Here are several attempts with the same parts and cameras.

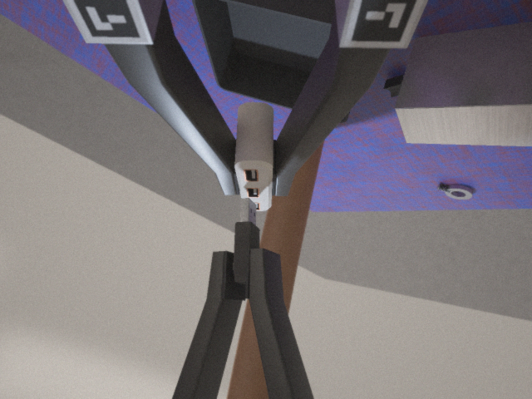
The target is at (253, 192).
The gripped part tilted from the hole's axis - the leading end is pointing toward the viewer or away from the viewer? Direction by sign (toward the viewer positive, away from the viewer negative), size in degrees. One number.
1

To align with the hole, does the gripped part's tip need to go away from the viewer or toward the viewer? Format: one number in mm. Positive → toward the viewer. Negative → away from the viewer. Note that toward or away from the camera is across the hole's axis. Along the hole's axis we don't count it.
2.3

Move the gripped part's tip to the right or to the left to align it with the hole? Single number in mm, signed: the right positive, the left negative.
2.0

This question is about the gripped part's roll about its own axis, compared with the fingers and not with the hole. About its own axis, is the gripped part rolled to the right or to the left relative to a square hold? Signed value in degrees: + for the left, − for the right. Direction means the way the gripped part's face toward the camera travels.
-11

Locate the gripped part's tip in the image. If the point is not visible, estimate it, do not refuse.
(248, 201)

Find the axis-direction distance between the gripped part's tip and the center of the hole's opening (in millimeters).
3.8 mm

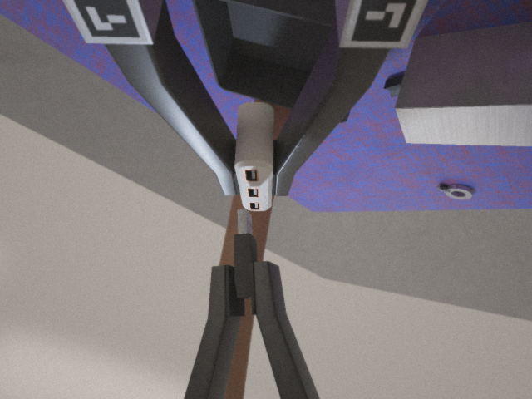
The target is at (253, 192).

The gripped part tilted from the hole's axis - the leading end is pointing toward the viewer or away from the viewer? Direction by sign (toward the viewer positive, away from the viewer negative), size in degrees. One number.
0

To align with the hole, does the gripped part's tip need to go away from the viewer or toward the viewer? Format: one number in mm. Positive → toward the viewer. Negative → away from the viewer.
-1.8

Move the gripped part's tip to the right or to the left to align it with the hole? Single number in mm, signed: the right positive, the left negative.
3.7

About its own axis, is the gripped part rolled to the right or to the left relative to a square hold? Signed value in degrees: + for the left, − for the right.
-9

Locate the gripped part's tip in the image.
(244, 212)

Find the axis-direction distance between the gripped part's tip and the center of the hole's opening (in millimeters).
10.6 mm

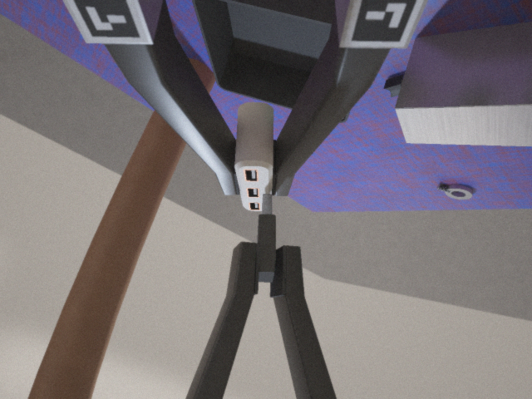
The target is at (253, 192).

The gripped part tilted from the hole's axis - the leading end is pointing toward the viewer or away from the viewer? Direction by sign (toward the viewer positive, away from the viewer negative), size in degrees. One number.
-13

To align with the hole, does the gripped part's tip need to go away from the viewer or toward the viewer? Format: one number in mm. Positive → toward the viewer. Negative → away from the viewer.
1.2

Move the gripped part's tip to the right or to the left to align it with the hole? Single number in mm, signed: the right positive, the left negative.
-6.8

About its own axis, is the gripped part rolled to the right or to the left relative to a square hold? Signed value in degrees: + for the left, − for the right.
13

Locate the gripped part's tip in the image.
(266, 200)

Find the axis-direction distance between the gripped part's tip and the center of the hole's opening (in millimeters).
3.1 mm

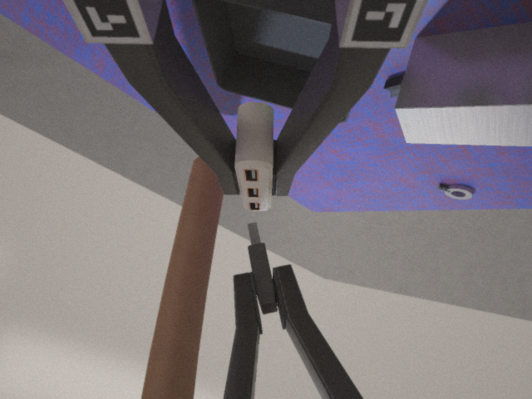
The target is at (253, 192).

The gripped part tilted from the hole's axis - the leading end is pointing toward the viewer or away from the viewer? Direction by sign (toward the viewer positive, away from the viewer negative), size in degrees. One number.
-16

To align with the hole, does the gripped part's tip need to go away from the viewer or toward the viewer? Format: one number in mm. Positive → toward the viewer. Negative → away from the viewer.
2.8

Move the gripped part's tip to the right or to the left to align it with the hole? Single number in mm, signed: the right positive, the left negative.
-0.6

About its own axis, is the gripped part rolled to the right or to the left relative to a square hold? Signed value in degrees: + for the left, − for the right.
3

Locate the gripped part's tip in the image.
(253, 228)

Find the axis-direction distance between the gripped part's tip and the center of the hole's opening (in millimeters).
17.3 mm

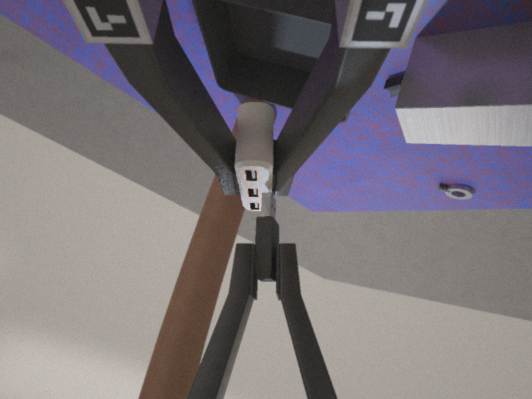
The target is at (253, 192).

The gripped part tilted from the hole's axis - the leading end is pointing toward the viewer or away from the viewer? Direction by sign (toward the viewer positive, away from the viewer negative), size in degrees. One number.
0

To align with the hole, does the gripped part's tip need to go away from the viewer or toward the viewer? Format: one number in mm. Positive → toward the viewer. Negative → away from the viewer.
-3.6

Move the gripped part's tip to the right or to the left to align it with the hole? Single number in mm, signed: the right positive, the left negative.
-7.8

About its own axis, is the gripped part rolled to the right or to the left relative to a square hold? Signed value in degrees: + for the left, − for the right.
8

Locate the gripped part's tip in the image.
(269, 196)

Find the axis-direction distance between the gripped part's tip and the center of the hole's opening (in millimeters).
2.9 mm

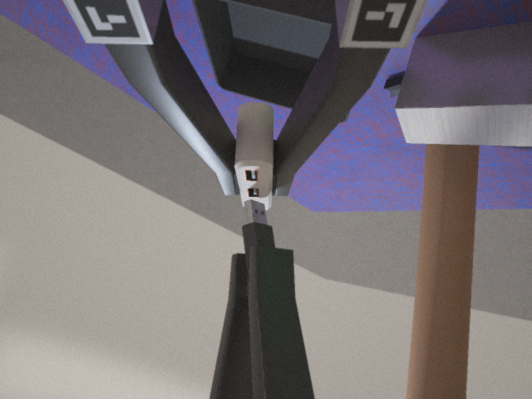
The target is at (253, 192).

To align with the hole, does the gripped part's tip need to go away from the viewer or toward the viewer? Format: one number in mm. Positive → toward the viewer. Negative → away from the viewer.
5.1

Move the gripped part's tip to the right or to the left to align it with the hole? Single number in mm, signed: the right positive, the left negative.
-0.7

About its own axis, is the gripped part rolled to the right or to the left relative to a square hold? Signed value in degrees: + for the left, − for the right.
-30

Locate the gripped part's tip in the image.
(254, 202)

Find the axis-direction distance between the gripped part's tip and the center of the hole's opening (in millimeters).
3.3 mm

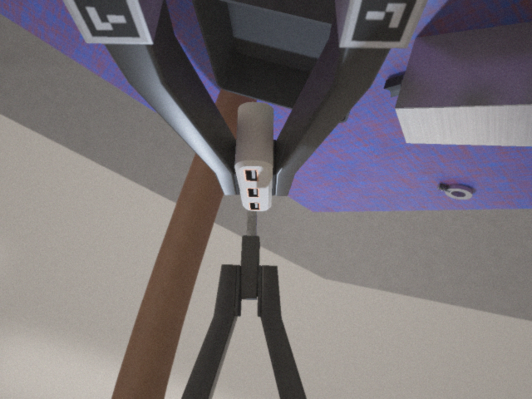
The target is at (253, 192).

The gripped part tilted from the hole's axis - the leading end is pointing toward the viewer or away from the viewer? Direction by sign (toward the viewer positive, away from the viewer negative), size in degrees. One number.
0

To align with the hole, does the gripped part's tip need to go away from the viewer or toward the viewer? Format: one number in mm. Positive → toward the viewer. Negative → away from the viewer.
0.0

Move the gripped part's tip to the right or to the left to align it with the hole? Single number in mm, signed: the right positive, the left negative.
0.0

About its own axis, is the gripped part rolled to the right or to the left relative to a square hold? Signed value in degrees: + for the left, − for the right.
0

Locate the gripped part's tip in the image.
(252, 214)

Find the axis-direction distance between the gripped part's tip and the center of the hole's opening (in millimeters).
10.9 mm

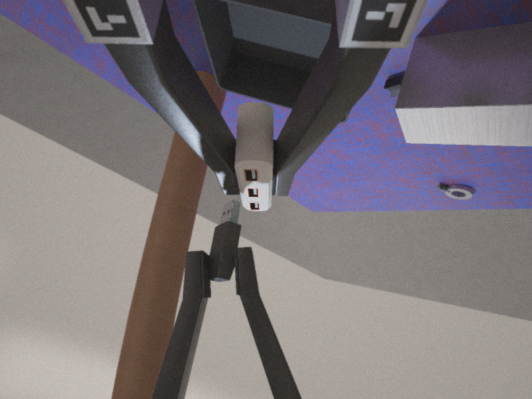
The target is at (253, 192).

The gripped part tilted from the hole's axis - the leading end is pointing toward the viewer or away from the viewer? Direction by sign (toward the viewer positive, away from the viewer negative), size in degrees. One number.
-2

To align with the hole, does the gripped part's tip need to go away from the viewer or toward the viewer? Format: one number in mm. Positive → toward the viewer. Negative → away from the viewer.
10.5

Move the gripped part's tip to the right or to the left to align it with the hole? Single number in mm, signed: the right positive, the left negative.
10.2

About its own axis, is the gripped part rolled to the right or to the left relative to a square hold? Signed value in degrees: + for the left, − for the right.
-32

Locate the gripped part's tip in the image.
(232, 203)

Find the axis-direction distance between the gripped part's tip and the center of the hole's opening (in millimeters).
2.5 mm
